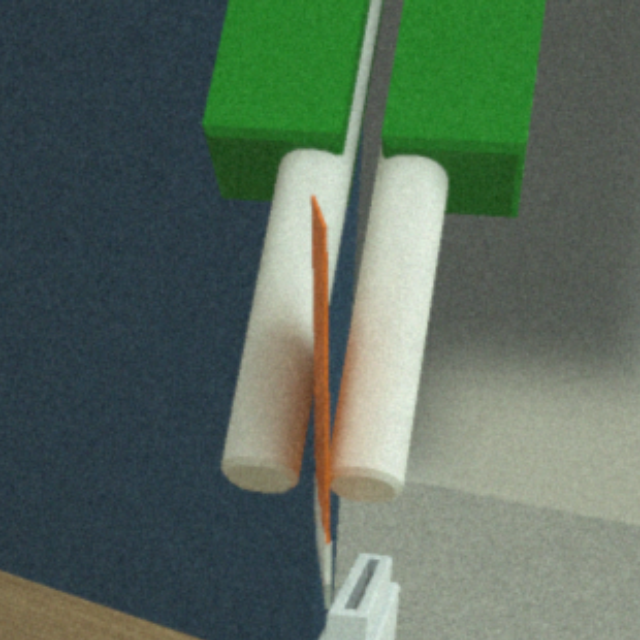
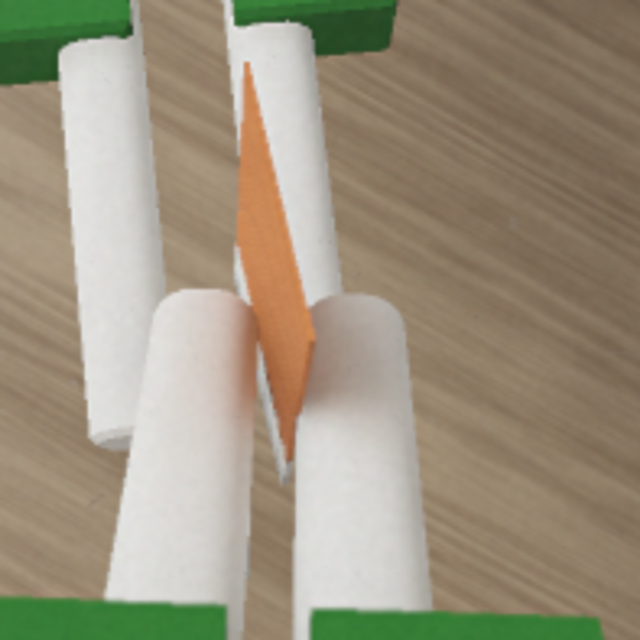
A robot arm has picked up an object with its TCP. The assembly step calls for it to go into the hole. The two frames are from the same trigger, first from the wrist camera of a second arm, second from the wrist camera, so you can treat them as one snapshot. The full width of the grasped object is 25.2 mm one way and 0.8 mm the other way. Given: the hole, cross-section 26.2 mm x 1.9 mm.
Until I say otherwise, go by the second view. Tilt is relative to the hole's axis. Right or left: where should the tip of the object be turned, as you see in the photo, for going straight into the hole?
right
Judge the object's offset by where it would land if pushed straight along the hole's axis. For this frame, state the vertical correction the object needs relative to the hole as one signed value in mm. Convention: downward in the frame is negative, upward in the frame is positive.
-5.2 mm
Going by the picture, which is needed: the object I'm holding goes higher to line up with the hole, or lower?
lower
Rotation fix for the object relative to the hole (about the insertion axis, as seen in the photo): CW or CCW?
CW
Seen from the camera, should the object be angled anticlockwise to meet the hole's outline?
No
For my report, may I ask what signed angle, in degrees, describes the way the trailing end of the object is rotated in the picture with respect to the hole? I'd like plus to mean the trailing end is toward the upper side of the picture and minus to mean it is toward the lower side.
+9°
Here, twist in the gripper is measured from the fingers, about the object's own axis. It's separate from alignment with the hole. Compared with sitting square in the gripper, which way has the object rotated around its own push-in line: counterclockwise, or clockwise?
It has rotated counterclockwise, by 14 degrees.
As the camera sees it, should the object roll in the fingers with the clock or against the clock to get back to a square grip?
with the clock
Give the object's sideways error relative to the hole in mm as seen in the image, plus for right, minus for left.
+5.7 mm
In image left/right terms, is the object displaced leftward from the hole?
No
